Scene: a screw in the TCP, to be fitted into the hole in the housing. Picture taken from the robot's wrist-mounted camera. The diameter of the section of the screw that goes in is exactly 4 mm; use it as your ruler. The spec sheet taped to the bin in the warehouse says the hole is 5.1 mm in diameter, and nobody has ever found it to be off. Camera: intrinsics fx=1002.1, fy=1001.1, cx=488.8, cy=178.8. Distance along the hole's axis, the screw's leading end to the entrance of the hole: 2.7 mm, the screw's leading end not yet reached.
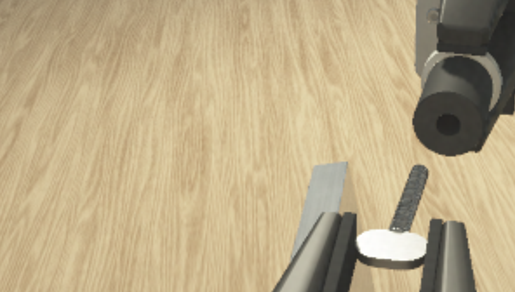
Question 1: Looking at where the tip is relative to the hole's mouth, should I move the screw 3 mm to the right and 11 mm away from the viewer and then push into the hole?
No. That move goes the wrong way. Shift the screw 3 mm to the right and 11 mm toward the viewer. Then push it straight in.

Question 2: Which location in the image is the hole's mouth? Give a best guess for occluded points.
(448, 125)

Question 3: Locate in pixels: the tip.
(420, 172)

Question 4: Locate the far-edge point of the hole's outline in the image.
(444, 135)

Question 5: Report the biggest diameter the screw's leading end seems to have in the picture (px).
18

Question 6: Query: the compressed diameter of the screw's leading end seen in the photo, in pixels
16

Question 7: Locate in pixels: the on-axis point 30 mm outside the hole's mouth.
(425, 200)

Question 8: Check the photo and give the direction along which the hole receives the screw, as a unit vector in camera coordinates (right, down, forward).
[0.10, -0.49, 0.86]

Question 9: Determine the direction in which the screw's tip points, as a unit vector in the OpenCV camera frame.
[0.11, -0.48, 0.87]

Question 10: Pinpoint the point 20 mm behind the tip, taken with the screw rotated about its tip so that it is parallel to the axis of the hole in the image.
(403, 223)

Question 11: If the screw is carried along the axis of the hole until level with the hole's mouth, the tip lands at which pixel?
(422, 165)
